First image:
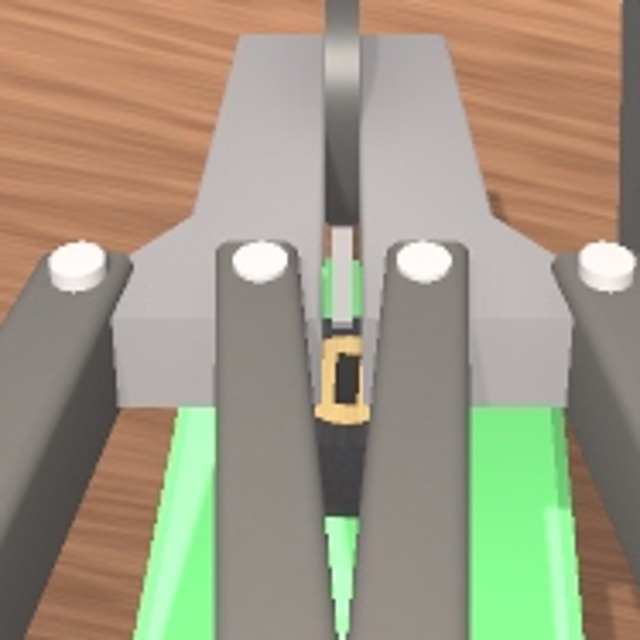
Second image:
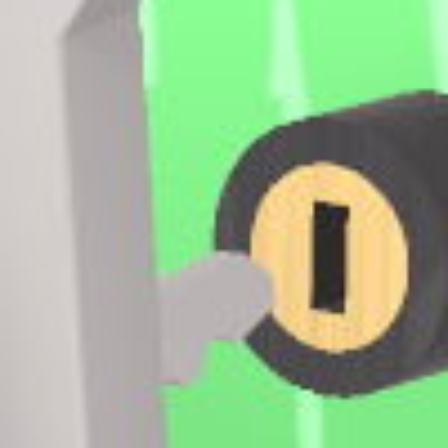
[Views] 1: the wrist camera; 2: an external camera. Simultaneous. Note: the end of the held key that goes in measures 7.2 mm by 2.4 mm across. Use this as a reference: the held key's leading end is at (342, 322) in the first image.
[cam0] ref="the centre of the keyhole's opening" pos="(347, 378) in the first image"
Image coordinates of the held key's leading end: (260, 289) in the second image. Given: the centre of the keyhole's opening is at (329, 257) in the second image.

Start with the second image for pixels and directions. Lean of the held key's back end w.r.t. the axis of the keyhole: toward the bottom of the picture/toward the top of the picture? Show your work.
Tip at (260, 289)
10 mm back along its center line: (175, 332)
If it were straight, that would be at (175, 312)
The difference has a component of 19.2 px toward the bottom of the picture
At about 14.83 px/mm, that's 19.2 / 14.83 = 1.3 mm
Its back end leans asin(1.3 / 10) = 7° that way, so its tip points toward the top of the picture
Answer: down
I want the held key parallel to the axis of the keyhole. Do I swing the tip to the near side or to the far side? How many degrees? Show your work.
Tip at (260, 289)
10 mm back along its center line: (175, 332)
If it were straight, that would be at (175, 312)
The difference has a component of 6.0 px to the far side
At about 11.91 px/mm, that's 6.0 / 11.91 = 0.5 mm
Its back end leans asin(0.5 / 10) = 3° that way, so its tip points to the near side
Answer: far side, 3°
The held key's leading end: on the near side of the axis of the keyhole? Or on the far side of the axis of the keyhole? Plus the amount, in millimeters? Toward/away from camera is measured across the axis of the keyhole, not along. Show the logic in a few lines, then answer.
The second image: tip at (260, 289), keyhole at (329, 257)
The first image: tip at (342, 322), keyhole at (347, 378)
Let g be the gap along the axis, d the offset away from the second image's camera, and s the offset downward in the second image
s ≈ 0.9 mm
In the second image it looks 5.1 mm out along the axis: 0.58 g + 0.81 d = 5.1
In the first image it looks -0.5 mm across the axis (right is positive): 0.96 d - 0.28 s = -0.5
Solving: g = 9.2 mm, d = -0.3 mm
Answer: near side, 0.3 mm
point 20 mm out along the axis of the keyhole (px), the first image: (345, 261)
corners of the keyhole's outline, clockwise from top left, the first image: (336, 352), (361, 354), (357, 405), (332, 404)
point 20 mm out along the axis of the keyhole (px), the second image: (161, 302)
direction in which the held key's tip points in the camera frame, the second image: [0.51, -0.28, 0.81]
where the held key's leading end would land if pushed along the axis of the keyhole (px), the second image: (335, 269)
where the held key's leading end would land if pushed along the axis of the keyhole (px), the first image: (343, 373)
